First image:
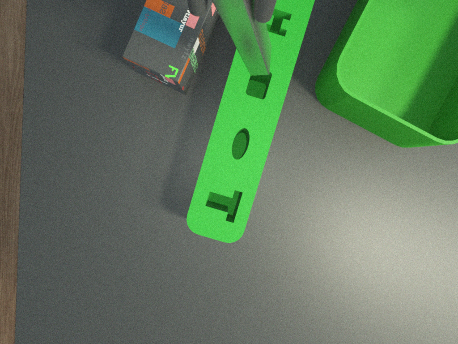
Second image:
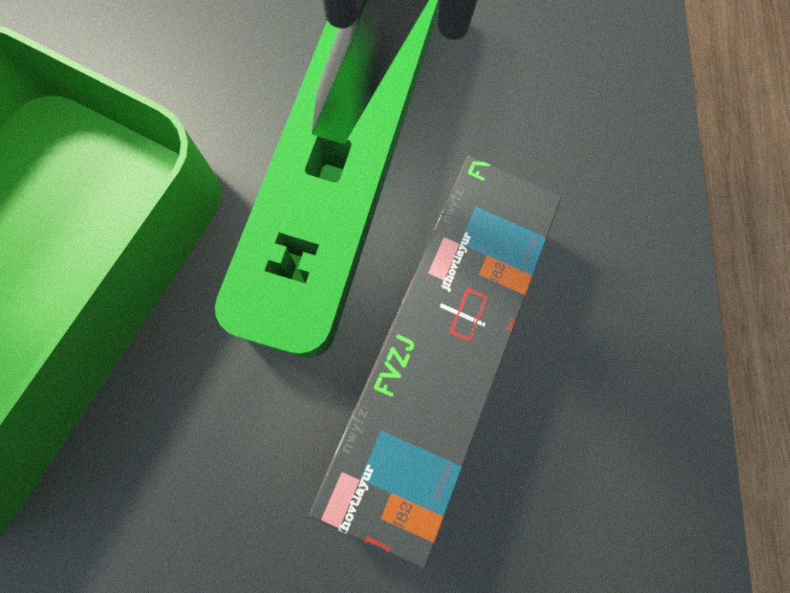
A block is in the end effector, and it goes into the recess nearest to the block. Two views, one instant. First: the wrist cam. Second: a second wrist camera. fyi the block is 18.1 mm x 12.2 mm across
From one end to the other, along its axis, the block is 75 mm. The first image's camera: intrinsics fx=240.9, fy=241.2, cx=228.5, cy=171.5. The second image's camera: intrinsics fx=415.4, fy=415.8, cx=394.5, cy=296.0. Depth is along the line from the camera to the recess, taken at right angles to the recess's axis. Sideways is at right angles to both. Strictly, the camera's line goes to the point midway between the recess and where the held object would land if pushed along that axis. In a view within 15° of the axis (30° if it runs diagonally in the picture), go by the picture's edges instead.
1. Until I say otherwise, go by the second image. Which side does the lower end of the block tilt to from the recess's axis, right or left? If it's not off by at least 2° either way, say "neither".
Left
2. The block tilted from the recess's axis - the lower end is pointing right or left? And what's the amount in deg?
Left, 17°
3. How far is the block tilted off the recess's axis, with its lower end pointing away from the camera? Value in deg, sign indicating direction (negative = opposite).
6
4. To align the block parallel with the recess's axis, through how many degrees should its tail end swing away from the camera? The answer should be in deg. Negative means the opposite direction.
6
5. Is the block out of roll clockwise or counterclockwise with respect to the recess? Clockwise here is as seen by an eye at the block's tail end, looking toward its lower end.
Counterclockwise
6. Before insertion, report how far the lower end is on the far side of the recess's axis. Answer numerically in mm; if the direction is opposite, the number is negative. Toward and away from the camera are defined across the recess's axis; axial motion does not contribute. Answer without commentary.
-3.7
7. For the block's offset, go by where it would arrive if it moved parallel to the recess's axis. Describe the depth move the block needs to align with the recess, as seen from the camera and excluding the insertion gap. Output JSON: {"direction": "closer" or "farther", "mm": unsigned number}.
{"direction": "farther", "mm": 3.7}
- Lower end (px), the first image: (260, 60)
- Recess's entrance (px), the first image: (258, 83)
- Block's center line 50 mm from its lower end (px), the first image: (240, 5)
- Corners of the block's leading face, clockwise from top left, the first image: (252, 47), (271, 45), (269, 74), (250, 75)
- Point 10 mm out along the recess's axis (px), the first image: (260, 78)
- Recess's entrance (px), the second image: (328, 157)
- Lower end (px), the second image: (330, 116)
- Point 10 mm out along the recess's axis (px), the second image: (326, 143)
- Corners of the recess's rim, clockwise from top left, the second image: (319, 130), (353, 141), (338, 183), (303, 173)
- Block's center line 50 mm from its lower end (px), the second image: (381, 8)
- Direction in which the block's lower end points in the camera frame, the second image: [-0.39, 0.14, 0.91]
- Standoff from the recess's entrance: 32.5 mm
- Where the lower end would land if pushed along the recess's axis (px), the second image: (335, 164)
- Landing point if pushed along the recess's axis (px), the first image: (254, 78)
